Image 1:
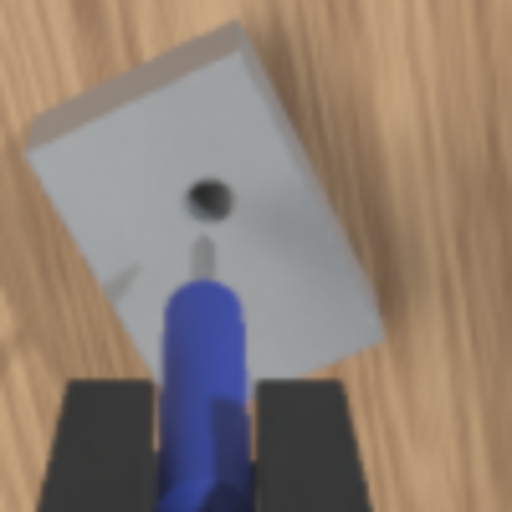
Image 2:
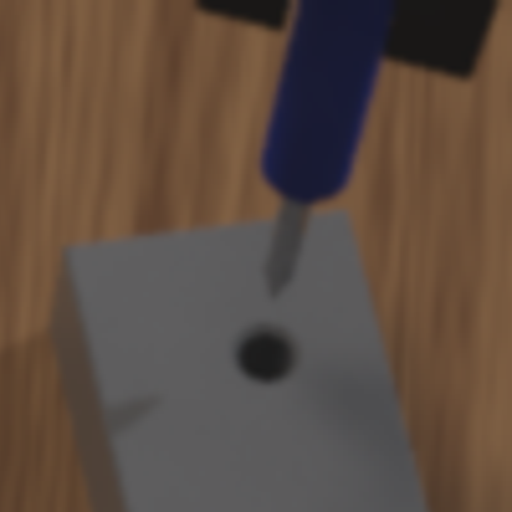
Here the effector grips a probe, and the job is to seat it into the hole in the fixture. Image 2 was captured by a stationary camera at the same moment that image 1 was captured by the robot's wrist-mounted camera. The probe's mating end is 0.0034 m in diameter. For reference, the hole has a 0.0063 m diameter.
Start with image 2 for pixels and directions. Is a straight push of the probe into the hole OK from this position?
Yes. It's lined up and straight, so push it straight in.
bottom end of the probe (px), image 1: [203, 234]
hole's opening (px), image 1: [209, 204]
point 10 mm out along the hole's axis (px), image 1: [209, 233]
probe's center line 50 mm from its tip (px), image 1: [204, 432]
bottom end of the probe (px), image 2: [272, 297]
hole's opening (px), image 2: [266, 354]
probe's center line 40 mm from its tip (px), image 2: [330, 65]
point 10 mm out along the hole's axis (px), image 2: [279, 301]
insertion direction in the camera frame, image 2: [-0.01, 0.38, 0.93]
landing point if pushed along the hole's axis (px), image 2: [259, 351]
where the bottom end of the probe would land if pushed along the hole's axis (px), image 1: [203, 204]
